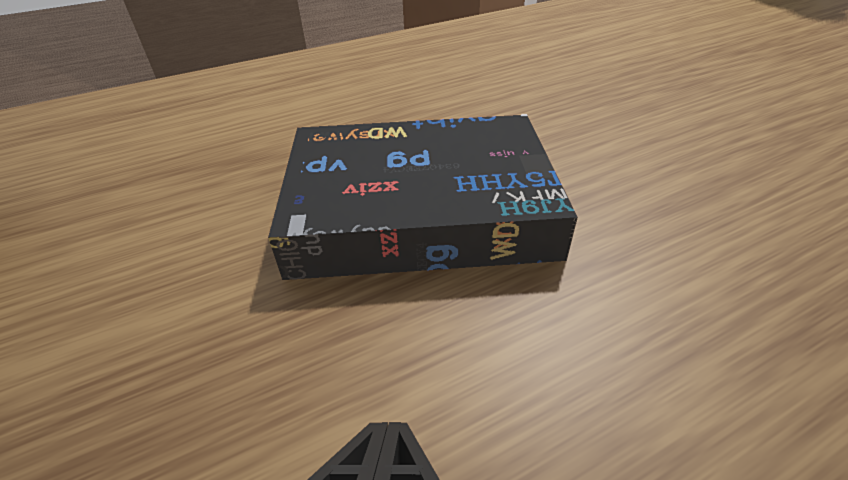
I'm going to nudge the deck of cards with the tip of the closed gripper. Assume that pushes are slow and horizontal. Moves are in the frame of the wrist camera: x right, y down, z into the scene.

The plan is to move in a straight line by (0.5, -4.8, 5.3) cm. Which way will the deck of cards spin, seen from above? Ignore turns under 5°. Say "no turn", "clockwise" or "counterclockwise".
no turn

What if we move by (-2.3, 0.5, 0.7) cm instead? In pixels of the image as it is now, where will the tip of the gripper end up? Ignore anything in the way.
(288, 448)

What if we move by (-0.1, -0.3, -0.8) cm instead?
(380, 438)

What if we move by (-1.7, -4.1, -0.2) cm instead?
(304, 238)
